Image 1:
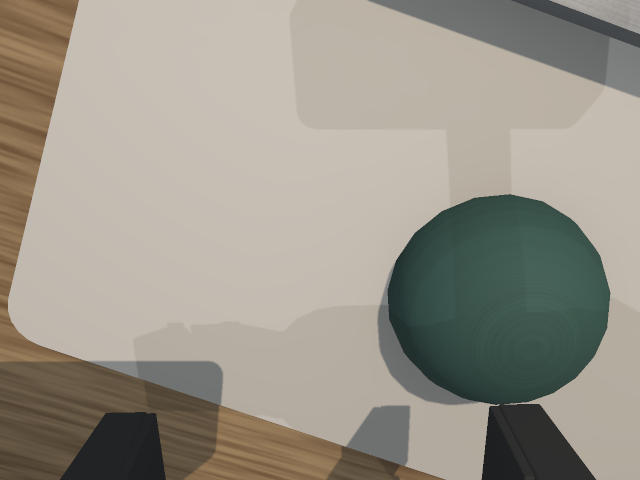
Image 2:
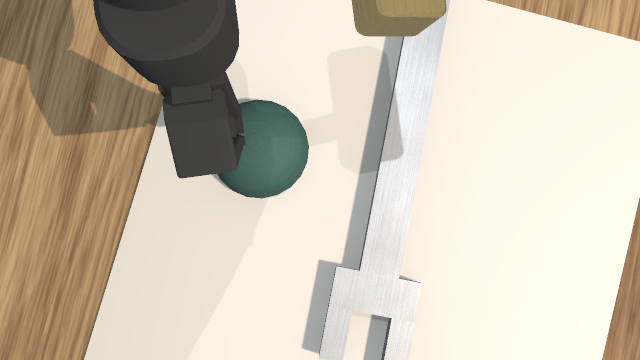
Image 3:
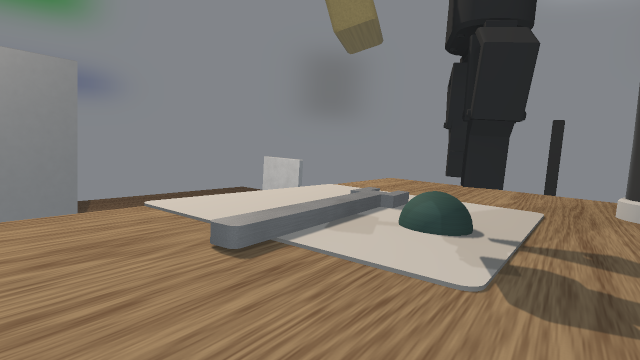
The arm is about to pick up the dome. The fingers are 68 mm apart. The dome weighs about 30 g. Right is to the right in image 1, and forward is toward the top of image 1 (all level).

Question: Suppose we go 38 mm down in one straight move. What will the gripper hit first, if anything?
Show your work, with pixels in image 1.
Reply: Path of the gripper's tip: (323, 450) to (321, 353)
Height above the table: 43 mm to 5 mm
After 15 mm, a finger hits the dome at (514, 365).
Answer: The dome
